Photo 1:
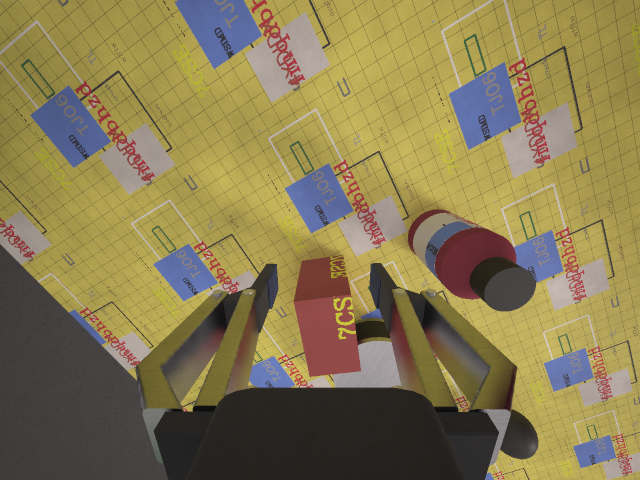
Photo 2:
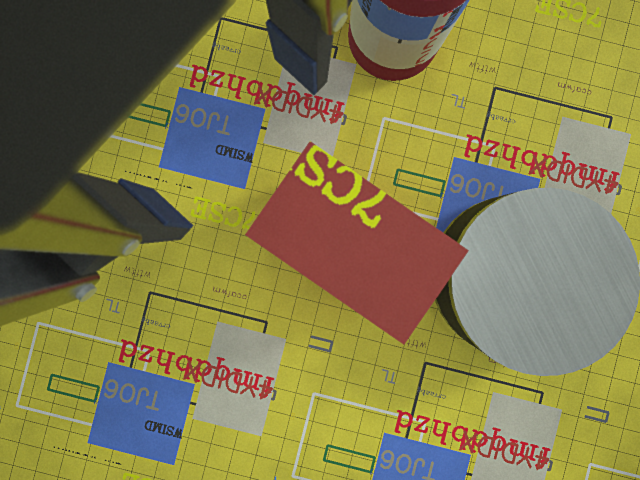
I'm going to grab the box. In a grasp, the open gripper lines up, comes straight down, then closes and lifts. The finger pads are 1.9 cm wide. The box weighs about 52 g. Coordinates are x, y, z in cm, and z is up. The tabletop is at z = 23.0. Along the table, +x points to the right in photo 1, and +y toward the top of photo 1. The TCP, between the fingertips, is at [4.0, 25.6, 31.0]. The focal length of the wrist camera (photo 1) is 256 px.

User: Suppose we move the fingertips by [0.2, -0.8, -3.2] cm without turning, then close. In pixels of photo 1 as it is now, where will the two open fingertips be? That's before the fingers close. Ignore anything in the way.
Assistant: [287, 267] and [364, 267]

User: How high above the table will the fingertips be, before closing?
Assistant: 4.8 cm

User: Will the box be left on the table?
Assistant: Yes
